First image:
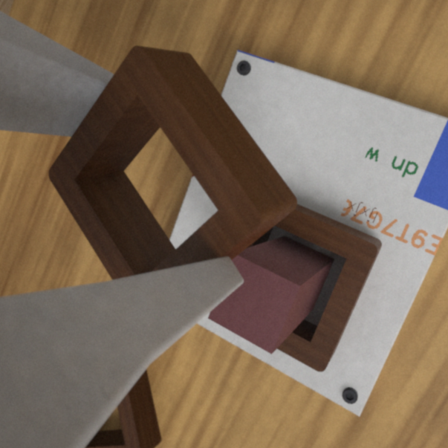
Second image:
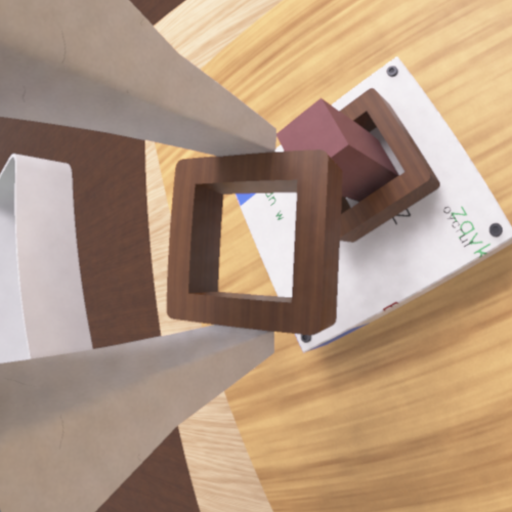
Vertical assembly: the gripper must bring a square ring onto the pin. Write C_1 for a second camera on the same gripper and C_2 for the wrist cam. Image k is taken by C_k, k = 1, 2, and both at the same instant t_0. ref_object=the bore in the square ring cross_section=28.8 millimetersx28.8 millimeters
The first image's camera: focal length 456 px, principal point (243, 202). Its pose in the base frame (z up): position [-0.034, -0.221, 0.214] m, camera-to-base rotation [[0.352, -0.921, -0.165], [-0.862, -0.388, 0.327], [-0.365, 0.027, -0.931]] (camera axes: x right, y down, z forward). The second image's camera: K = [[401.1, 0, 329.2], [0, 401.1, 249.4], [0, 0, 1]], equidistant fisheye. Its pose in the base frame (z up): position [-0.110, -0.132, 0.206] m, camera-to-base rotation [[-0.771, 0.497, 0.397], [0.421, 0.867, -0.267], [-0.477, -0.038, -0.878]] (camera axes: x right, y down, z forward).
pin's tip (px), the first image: (252, 302)
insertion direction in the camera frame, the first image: [0.37, -0.03, 0.93]
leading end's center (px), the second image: (264, 243)
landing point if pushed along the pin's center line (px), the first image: (203, 182)
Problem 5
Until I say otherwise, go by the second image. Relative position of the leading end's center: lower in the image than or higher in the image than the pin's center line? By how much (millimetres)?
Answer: 33.1 mm lower
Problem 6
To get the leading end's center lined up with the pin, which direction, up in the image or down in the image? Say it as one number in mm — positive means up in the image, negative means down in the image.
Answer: +33.1
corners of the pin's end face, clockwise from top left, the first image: (233, 252), (300, 286), (271, 354), (207, 318)
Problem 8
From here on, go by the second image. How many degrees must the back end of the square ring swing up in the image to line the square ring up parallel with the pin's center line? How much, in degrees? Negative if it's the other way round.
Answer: -5
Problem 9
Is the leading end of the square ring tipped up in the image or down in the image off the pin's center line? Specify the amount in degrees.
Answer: 5° down
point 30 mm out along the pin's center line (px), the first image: (197, 339)
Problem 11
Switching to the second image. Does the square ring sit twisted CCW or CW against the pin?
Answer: It sits twisted 31° CW.
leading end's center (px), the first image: (185, 182)
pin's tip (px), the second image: (309, 138)
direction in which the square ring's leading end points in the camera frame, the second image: [0.25, 0.06, 0.97]
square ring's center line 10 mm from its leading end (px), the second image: (249, 241)
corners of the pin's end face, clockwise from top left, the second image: (275, 134), (321, 97), (348, 144), (298, 181)
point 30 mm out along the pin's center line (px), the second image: (245, 106)
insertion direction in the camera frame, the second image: [0.48, 0.04, 0.88]
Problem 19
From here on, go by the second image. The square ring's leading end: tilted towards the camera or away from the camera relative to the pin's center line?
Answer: away
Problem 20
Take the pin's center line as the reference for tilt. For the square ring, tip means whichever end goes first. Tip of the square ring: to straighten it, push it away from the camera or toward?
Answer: Toward
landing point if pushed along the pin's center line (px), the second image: (284, 245)
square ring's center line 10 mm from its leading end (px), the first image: (157, 189)
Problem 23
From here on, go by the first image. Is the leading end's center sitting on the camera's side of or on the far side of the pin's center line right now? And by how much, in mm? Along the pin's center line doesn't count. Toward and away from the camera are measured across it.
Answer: 4.7 mm to the far side
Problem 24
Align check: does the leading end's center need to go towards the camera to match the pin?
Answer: yes
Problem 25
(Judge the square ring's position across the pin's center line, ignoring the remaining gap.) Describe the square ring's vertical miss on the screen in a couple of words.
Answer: Too far up
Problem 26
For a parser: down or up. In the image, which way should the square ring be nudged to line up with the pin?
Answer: down
